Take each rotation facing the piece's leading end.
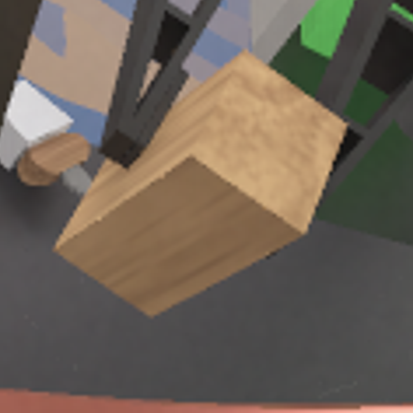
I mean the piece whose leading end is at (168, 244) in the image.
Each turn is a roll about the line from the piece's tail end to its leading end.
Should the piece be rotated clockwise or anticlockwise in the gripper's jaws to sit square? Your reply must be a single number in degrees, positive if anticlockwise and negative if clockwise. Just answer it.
7.3
